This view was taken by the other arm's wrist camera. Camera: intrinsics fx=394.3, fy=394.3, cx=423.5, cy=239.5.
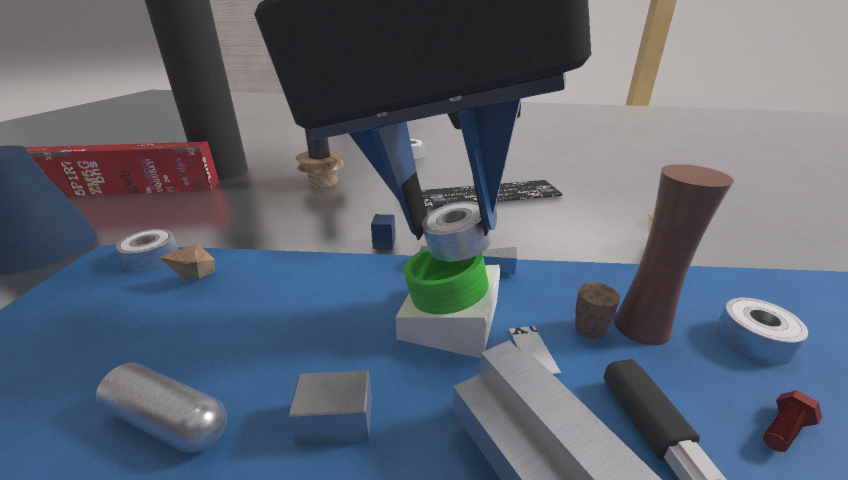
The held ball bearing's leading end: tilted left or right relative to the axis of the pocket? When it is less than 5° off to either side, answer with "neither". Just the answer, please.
neither

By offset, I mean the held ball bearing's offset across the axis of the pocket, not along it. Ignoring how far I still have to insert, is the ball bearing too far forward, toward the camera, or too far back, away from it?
It's too far back.

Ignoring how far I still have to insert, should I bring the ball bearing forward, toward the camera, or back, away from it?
I should bring it forward.

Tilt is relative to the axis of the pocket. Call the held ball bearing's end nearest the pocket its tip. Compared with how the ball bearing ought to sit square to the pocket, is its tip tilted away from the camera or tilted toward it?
Away from the camera

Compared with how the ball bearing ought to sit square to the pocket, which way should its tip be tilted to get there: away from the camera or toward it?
Toward it

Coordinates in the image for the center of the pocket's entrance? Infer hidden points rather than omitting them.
[442, 261]

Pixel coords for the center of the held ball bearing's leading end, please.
[460, 242]

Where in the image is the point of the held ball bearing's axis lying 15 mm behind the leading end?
[454, 217]

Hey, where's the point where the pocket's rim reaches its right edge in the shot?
[474, 253]

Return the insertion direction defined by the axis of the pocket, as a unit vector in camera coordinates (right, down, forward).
[0.24, 0.87, 0.42]

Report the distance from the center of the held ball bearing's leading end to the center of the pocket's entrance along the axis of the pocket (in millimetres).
7.0 mm

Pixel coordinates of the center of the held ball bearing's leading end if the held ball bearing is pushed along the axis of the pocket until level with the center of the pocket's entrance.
[463, 254]
